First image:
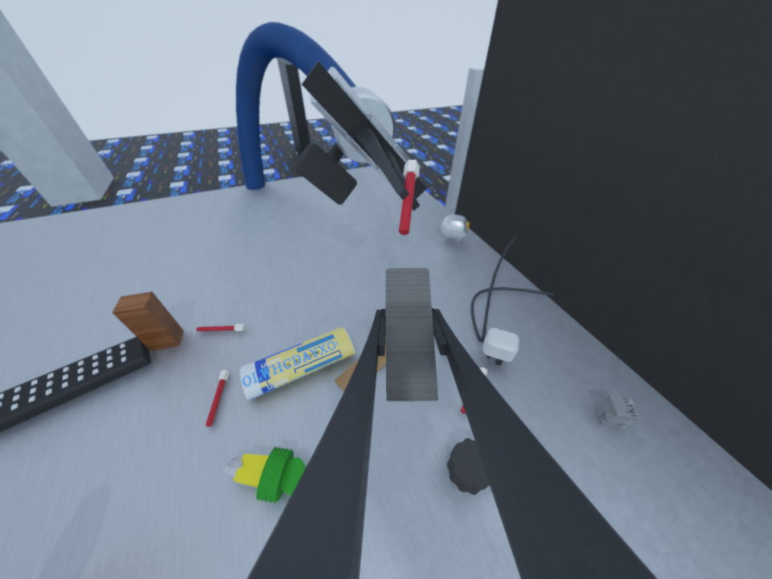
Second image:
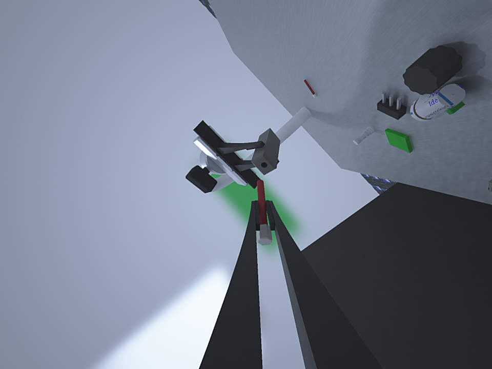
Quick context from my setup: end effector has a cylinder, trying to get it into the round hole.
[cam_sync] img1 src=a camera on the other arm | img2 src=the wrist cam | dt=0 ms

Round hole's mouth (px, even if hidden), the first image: (405, 274)
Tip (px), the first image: (403, 232)
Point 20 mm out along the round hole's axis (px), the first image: (404, 239)
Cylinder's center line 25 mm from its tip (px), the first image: (407, 199)
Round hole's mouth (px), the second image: (264, 165)
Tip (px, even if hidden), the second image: (260, 181)
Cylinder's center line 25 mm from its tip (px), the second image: (261, 203)
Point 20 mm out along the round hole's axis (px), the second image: (261, 178)
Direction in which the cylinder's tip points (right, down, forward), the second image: [0.01, -0.65, 0.76]
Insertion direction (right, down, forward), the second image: [0.20, -0.65, 0.74]
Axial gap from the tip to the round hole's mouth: 24.3 mm
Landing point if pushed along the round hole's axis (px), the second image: (264, 165)
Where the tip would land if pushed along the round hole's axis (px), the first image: (405, 274)
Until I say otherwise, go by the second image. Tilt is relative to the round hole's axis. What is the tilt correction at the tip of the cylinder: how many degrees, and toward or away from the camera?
1.8° toward the camera
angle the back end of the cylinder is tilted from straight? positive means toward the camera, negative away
+1.8°
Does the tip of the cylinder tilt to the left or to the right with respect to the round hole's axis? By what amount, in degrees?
Left, 11.0°
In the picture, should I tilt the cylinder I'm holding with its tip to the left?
No
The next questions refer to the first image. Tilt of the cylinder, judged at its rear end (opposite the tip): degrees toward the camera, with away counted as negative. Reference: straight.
-8.9°
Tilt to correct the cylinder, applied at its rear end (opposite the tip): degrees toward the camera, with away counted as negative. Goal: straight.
8.9°
